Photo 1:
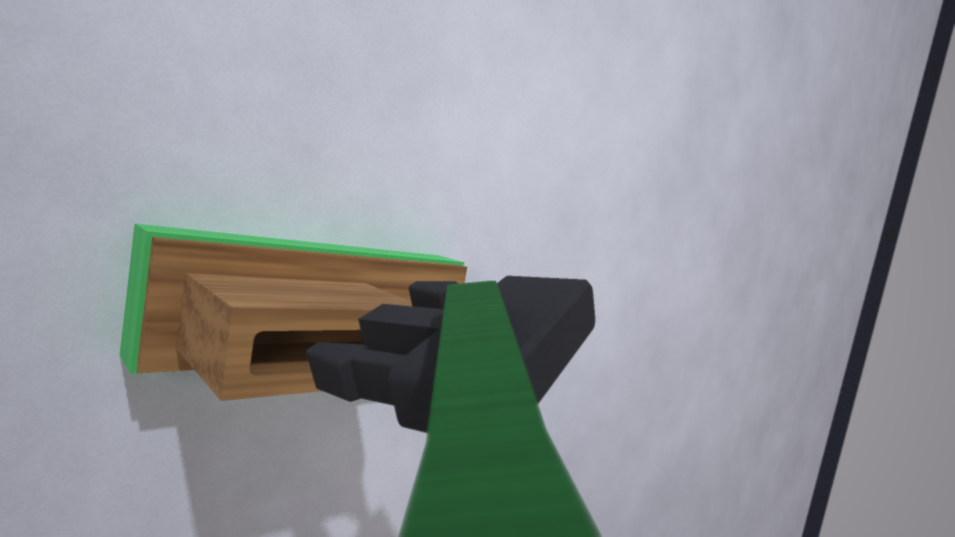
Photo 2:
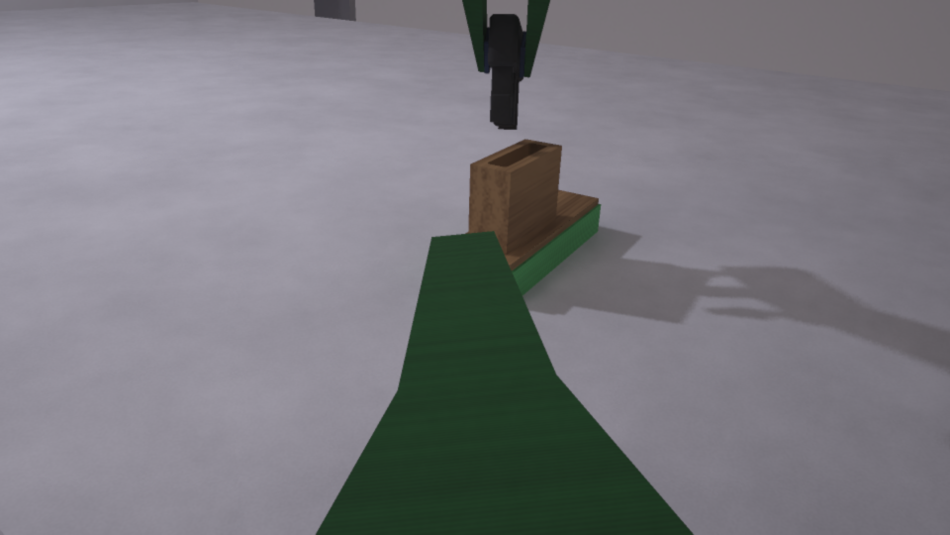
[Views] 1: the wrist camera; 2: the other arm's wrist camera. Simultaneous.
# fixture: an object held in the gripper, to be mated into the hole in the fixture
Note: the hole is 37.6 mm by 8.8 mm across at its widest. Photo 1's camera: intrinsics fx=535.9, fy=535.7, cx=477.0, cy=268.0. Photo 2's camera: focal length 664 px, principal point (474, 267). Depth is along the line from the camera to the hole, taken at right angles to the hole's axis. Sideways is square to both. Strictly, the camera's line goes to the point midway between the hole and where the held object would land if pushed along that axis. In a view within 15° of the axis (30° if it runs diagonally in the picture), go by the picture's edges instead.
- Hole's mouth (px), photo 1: (341, 350)
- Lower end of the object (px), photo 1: (373, 329)
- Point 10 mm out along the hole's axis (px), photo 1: (365, 364)
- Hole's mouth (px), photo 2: (518, 154)
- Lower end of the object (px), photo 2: (504, 125)
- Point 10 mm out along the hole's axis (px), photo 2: (520, 129)
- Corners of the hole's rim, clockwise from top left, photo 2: (486, 163), (529, 142), (548, 146), (506, 167)
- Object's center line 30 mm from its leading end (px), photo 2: (507, 49)
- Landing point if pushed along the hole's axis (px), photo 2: (502, 151)
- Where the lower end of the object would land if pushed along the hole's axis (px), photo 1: (347, 316)

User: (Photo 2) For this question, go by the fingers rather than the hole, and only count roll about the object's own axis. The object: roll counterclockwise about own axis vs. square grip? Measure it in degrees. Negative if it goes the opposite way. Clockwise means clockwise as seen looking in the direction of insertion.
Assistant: -1

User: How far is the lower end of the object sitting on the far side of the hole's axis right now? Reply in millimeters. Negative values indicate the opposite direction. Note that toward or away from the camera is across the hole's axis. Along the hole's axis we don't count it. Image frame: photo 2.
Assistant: 3.6

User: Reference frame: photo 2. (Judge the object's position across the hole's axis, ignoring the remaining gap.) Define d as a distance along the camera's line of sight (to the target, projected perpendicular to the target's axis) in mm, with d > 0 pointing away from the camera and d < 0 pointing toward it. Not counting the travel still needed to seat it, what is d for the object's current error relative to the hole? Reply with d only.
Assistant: 3.6

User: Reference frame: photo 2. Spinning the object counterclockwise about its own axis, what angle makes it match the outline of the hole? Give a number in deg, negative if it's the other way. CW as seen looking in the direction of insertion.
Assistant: -22

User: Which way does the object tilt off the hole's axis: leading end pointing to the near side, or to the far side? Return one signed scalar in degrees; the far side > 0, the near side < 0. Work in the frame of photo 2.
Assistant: -19

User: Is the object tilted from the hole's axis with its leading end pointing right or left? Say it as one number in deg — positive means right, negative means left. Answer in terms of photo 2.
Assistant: 0

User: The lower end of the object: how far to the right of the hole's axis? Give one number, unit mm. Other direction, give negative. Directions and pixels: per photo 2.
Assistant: -6.5

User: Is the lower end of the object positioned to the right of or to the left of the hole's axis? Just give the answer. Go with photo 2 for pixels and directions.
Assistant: Left

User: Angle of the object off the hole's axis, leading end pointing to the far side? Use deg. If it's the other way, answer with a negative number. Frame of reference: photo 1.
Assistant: -11

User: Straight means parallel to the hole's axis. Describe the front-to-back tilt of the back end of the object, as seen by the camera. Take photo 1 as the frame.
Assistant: Leaning away from the camera
